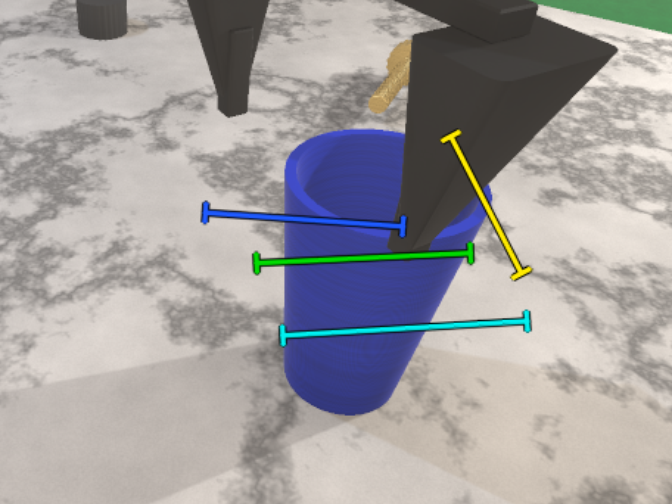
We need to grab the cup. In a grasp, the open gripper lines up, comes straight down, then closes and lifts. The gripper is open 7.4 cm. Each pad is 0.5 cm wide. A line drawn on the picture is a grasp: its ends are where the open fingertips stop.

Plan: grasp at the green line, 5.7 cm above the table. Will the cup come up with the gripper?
Yes
